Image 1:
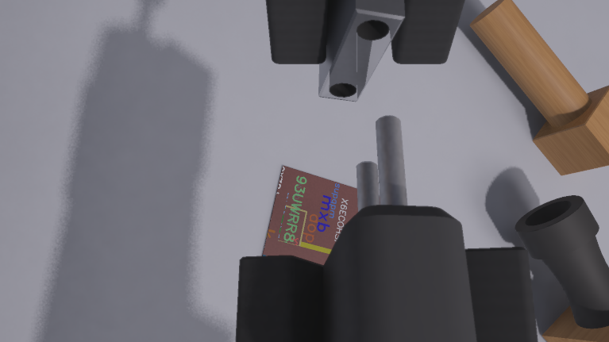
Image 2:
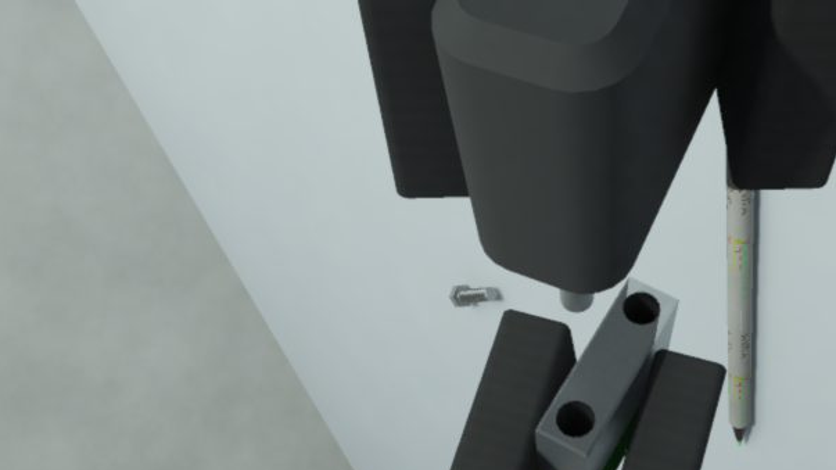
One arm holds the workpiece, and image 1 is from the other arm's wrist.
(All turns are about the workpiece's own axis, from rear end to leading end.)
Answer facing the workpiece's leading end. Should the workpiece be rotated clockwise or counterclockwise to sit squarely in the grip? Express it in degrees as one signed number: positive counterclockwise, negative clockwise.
-25
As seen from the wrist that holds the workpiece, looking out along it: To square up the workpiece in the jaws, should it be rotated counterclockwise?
Yes
